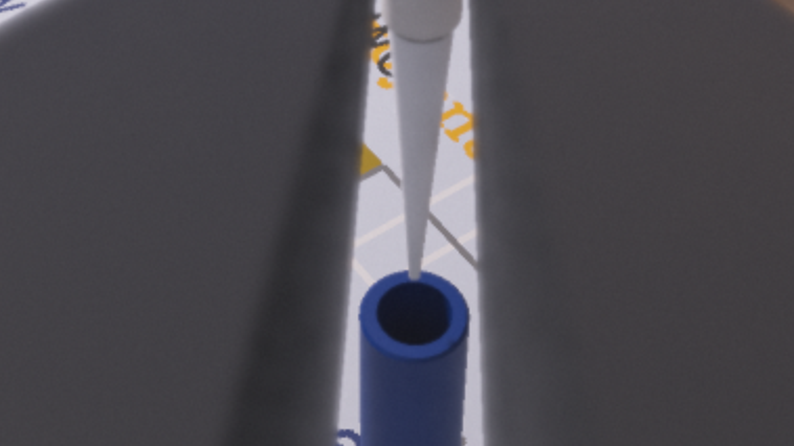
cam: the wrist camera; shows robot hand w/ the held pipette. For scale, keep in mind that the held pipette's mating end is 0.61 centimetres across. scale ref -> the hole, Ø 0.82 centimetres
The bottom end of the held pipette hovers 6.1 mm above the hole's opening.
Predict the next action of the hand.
It's lined up and straight, so guide it straight in.
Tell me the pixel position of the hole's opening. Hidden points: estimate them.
[414, 313]
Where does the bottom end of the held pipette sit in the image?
[414, 275]
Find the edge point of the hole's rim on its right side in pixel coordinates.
[452, 314]
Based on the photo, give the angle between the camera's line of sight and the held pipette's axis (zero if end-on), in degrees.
37.3
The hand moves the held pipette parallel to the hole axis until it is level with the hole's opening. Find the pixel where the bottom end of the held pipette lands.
[413, 310]
